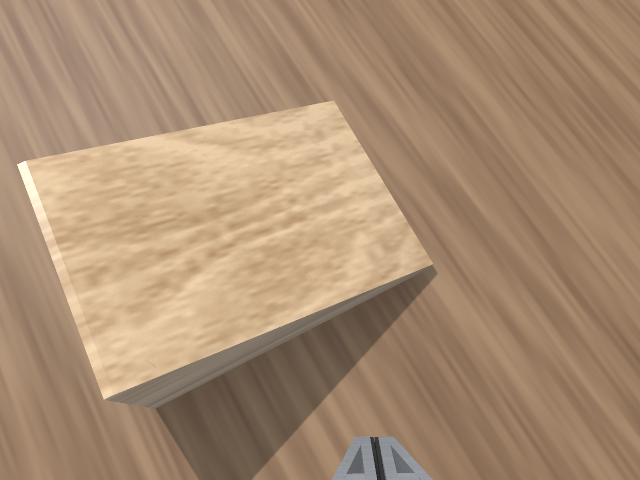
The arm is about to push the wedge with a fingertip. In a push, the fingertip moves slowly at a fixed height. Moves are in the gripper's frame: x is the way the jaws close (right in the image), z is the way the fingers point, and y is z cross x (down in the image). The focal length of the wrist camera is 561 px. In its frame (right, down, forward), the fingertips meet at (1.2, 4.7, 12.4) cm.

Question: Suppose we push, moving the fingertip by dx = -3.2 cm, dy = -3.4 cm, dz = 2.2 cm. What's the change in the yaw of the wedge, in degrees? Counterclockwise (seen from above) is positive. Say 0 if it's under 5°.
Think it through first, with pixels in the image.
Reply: The push goes from (373, 454) to (236, 280).
In the image, it goes mostly up.
The center of mass is at (206, 247). Projected to the push's height, it's at (203, 242).
The push's line passes through the center of mass.
Pushing up, through the center of mass, slides it with almost no turn.
Answer: 0
